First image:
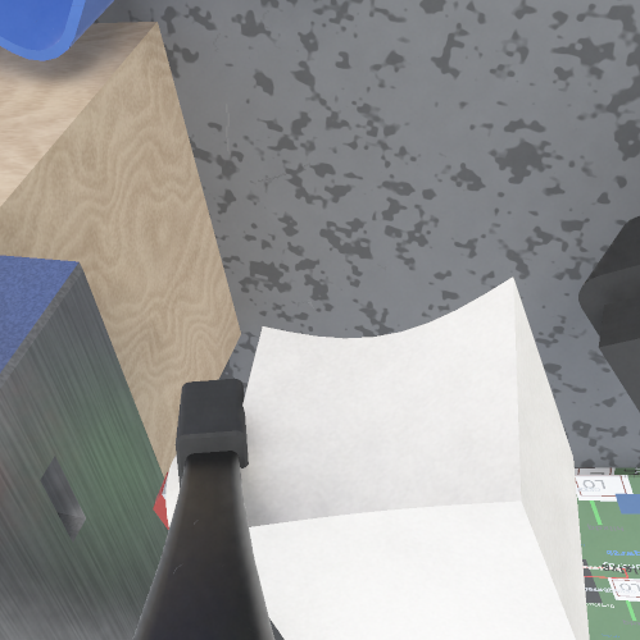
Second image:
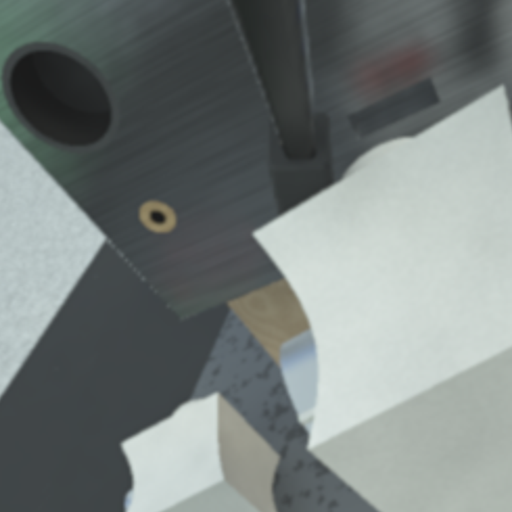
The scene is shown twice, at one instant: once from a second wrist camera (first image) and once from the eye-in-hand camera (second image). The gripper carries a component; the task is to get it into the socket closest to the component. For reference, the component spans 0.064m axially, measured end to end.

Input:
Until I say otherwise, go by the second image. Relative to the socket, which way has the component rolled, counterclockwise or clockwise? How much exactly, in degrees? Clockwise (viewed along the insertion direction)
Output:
0 degrees

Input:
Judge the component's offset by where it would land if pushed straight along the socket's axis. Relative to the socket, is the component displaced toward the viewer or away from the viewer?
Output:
Away from the viewer

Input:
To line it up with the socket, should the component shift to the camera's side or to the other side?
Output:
the camera's side

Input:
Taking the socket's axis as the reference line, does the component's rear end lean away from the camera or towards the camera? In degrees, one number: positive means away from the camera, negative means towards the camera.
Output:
3

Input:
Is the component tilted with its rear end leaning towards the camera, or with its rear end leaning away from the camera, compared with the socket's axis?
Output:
Away

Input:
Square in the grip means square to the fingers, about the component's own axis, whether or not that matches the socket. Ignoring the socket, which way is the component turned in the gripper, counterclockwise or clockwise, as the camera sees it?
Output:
It's turned counterclockwise in the gripper.

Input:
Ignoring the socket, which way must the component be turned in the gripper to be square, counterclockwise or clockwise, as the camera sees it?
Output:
It must be turned clockwise in the gripper.

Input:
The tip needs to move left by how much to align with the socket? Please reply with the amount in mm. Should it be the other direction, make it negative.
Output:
-1.4

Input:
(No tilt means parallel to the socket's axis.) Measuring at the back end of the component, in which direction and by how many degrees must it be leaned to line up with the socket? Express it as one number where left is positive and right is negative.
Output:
+16°

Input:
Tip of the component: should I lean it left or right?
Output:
Right.
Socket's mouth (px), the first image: (64, 500)
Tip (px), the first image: (165, 518)
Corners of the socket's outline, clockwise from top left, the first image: (55, 455), (86, 518), (72, 542), (40, 480)
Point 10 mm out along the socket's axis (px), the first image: (113, 510)
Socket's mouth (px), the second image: (393, 109)
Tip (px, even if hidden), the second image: (385, 172)
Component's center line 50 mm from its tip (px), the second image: (475, 369)
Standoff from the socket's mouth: 18.5 mm
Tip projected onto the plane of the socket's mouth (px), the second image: (386, 122)
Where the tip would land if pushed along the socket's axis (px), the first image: (73, 499)
